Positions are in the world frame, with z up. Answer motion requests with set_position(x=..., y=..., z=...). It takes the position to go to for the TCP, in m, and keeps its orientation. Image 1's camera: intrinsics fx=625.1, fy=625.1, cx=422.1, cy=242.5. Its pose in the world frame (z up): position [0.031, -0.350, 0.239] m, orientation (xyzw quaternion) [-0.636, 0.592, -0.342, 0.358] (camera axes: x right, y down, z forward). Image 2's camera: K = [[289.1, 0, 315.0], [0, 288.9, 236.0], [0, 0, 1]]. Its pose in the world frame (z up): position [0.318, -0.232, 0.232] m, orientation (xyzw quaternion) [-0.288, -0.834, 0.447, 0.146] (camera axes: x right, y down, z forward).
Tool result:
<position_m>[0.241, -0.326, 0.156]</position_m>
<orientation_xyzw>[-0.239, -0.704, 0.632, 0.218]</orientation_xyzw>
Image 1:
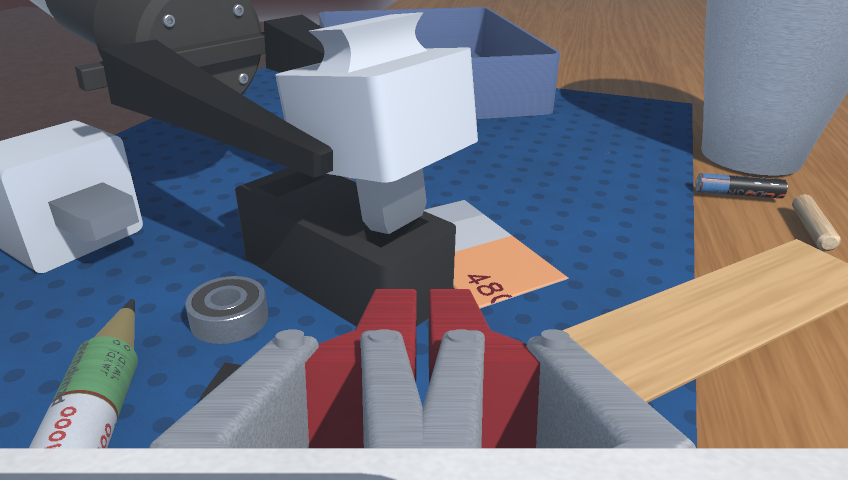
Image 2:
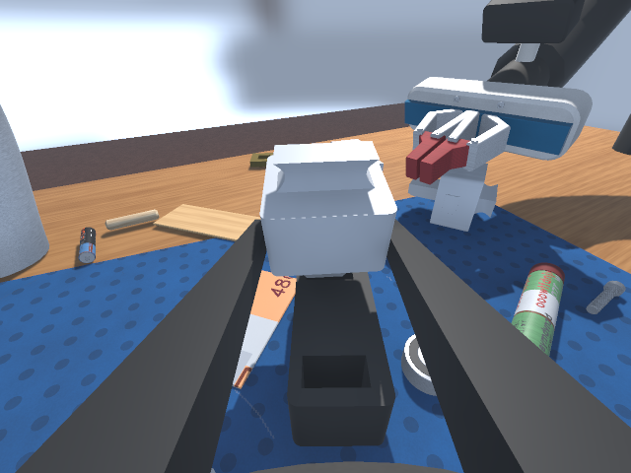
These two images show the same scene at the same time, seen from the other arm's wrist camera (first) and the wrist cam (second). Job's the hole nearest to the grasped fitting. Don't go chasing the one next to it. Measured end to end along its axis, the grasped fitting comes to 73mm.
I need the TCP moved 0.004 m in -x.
set_position(x=0.237, y=-0.326, z=0.156)

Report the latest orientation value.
[-0.239, -0.704, 0.632, 0.218]
